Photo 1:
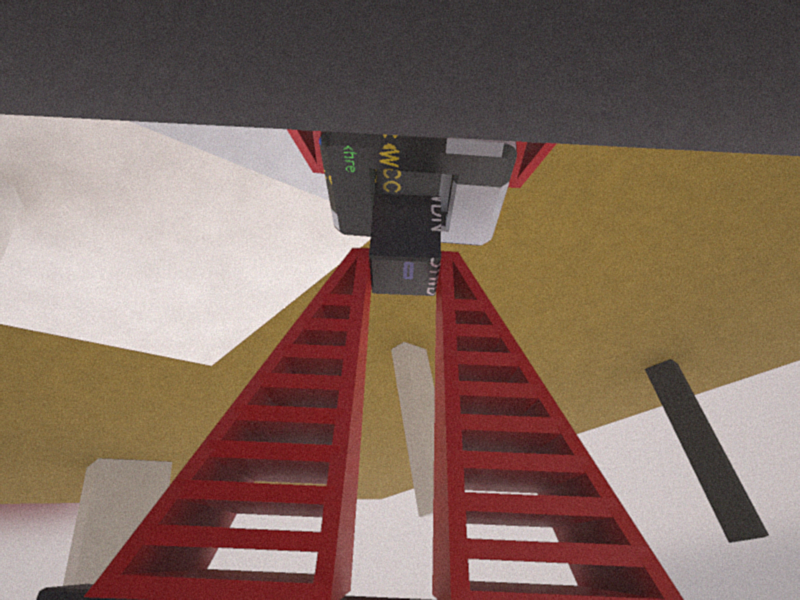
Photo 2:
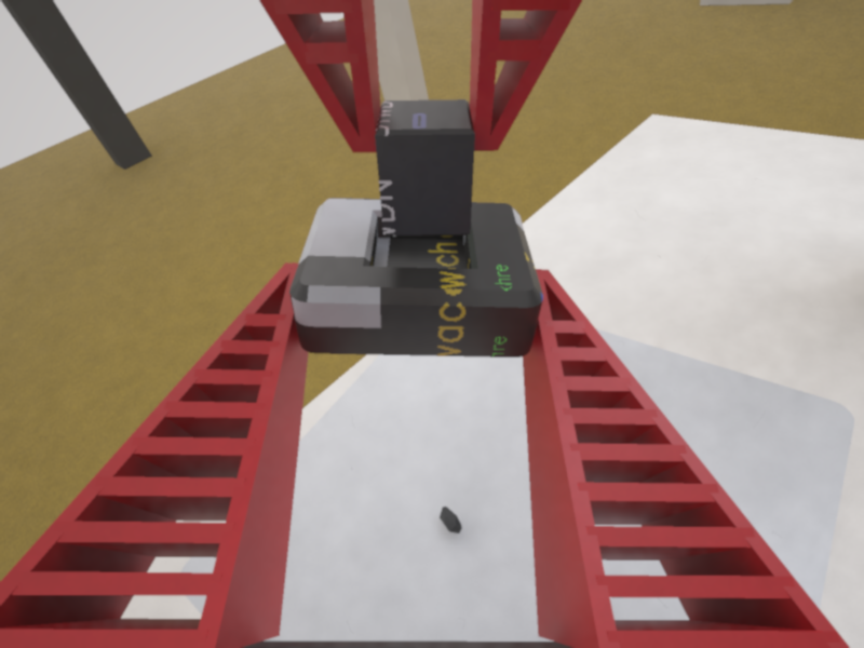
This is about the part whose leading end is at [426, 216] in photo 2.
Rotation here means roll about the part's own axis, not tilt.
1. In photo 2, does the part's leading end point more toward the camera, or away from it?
Away
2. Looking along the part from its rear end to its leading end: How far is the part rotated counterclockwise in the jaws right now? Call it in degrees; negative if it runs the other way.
0
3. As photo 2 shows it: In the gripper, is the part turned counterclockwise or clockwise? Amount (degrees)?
0°
